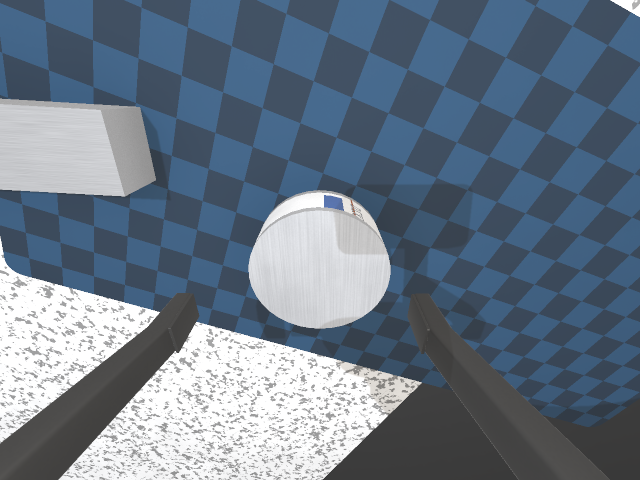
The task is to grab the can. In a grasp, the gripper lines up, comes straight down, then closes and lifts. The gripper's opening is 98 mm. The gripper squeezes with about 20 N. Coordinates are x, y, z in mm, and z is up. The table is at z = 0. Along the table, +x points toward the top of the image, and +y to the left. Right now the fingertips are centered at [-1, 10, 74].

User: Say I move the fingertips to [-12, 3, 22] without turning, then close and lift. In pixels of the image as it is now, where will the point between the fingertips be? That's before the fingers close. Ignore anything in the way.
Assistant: [319, 264]

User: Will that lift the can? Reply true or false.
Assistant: true
